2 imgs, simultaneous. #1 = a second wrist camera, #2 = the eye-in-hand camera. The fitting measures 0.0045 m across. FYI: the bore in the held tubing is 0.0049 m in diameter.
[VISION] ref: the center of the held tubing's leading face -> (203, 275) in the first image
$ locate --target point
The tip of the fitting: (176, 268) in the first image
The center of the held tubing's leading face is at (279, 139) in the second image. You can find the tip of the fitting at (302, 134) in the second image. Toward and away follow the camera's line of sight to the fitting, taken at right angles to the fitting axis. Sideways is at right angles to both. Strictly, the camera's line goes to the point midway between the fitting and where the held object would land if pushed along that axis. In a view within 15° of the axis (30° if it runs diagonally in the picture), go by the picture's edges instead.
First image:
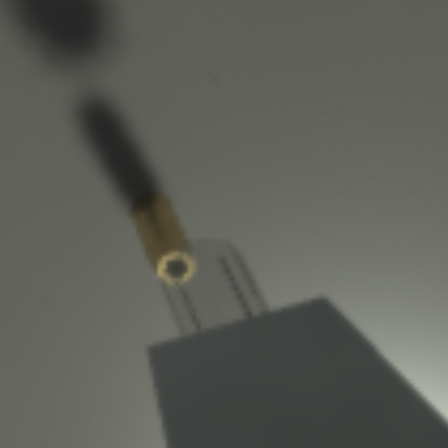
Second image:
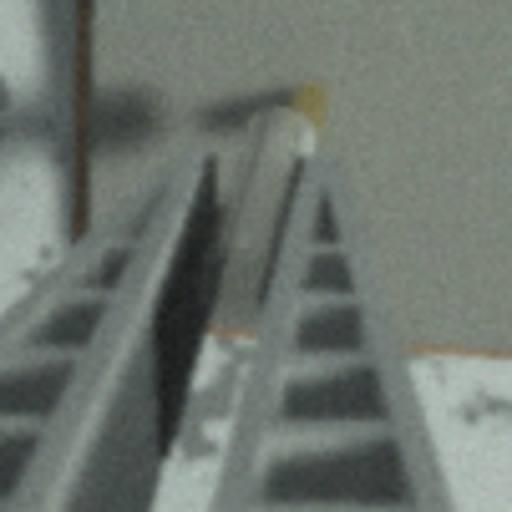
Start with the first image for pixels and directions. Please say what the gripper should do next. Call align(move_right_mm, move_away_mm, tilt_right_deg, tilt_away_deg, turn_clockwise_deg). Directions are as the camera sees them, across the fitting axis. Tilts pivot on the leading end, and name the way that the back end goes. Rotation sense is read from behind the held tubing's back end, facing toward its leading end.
align(-2.1, 1.8, 0, 0, 0)
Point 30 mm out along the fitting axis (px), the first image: (243, 425)
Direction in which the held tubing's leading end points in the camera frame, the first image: [0.00, -0.44, 0.90]
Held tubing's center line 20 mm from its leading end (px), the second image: (262, 201)
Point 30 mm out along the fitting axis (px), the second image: (279, 229)
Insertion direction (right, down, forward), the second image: [0.00, -0.38, 0.93]
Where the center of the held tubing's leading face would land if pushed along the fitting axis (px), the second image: (284, 120)
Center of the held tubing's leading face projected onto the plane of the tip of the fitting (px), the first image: (189, 245)
